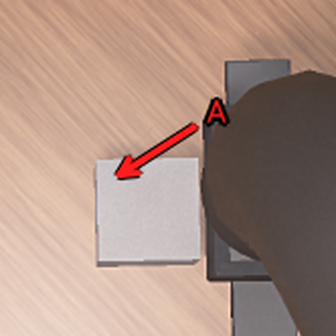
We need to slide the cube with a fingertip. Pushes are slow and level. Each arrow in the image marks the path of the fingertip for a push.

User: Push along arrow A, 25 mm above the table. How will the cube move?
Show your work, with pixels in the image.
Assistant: The push goes from (194, 127) to (119, 174).
In the image, it goes mostly left.
The center of mass is at (146, 213).
The push's line passes above the center of mass.
Pushing left, above the center of mass, turns it counterclockwise.
Answer: It slides, and turns counterclockwise by about 15° (seen from above).
